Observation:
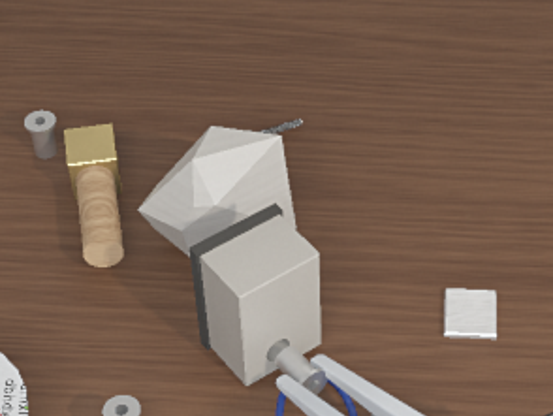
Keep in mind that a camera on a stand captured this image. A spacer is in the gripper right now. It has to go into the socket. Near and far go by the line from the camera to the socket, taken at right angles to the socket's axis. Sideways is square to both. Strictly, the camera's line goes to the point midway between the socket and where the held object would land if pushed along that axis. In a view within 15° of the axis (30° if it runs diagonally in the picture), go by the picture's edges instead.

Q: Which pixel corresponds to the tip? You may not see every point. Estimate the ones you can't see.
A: (285, 356)
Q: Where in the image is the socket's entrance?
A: (278, 350)
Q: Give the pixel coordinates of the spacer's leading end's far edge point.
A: (290, 361)
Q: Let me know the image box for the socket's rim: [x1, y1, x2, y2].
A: [266, 339, 289, 361]
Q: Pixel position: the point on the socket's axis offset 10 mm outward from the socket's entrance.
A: (290, 363)
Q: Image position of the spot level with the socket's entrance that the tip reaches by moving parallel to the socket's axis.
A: (277, 347)
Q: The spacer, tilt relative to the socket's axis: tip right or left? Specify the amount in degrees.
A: 0 degrees
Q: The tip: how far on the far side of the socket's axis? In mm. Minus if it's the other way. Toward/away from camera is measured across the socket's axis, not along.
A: -2
